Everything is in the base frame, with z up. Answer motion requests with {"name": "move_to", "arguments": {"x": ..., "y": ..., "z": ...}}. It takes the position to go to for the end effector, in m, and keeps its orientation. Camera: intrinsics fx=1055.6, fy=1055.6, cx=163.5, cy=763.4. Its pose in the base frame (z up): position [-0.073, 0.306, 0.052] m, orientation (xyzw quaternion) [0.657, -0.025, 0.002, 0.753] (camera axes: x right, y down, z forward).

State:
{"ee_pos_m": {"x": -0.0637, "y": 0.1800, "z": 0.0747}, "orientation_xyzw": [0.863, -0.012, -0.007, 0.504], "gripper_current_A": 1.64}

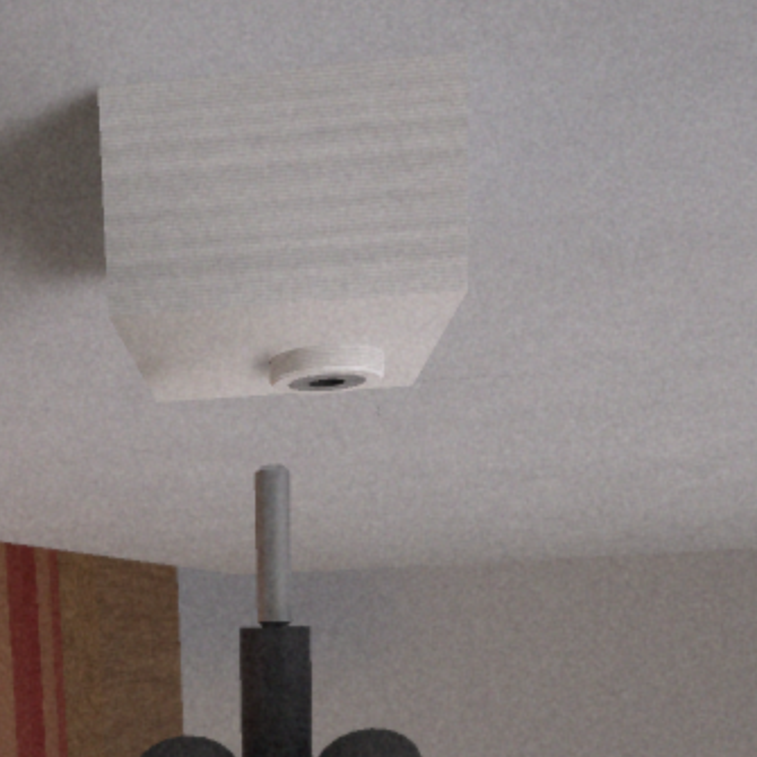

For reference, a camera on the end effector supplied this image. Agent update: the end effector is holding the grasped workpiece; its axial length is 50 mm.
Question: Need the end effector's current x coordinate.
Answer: -0.0637

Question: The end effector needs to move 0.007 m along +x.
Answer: {"name": "move_to", "arguments": {"x": -0.0567, "y": 0.1800, "z": 0.0747}}
